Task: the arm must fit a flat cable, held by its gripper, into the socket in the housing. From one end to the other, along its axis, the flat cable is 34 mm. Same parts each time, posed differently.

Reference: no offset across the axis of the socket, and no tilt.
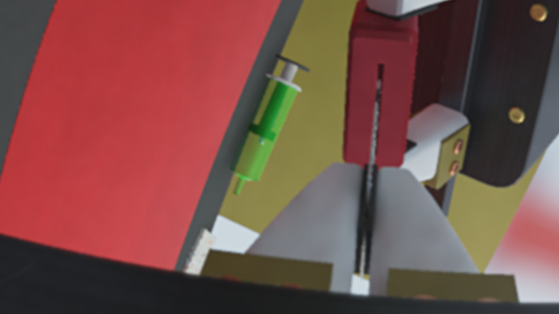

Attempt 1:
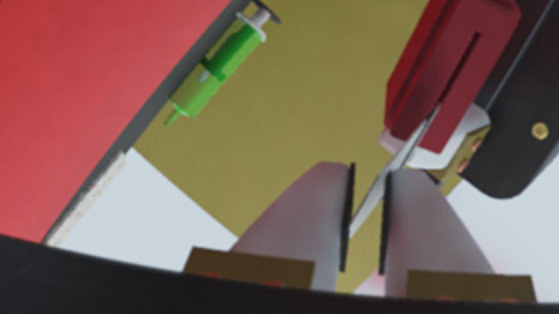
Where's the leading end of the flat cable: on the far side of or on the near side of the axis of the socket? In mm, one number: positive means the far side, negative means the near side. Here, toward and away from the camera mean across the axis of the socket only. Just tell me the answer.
+14.2
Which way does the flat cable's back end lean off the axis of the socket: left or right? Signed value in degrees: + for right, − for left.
-19
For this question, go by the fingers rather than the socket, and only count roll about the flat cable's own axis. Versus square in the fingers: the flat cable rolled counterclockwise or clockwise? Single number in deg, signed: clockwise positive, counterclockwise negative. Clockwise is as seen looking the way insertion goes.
+21
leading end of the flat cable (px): (415, 144)
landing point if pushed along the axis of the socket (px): (415, 140)

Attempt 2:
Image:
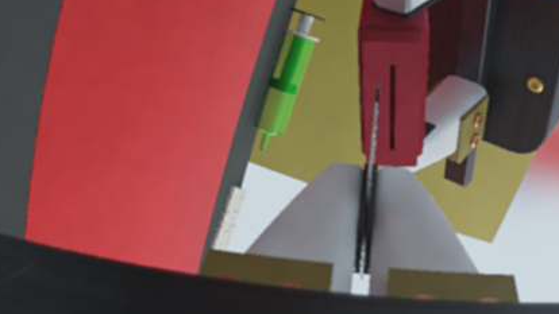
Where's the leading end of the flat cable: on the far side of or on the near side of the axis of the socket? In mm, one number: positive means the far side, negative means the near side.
+0.3
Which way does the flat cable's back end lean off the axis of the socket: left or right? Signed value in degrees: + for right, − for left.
-1
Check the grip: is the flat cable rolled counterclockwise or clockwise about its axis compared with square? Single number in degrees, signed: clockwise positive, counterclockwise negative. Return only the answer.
0
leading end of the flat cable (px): (375, 128)
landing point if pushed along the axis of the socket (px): (376, 109)

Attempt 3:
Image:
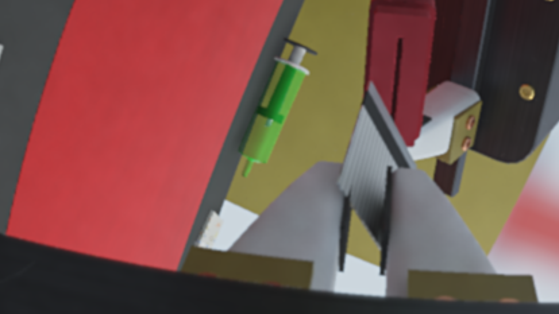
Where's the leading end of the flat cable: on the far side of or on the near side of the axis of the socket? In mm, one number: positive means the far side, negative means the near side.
+2.2
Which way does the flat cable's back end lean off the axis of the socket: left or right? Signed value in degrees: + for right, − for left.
-5
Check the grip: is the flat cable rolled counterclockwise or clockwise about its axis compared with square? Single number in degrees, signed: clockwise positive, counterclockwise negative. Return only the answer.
-30
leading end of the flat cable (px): (393, 125)
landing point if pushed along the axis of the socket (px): (394, 92)

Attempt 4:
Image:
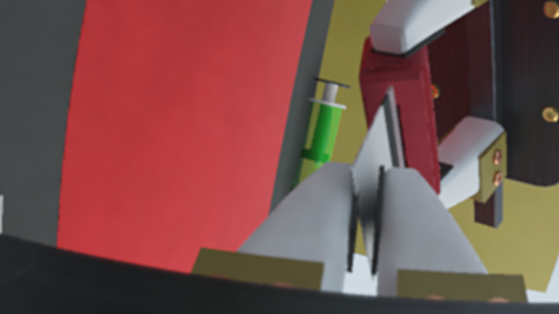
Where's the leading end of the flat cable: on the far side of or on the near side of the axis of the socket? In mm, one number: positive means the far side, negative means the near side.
-6.2
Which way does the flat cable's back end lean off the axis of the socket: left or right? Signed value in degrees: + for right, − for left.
-9
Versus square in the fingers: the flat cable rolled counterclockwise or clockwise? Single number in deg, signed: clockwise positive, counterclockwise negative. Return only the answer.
-13
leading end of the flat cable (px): (398, 135)
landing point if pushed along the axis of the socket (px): (398, 127)
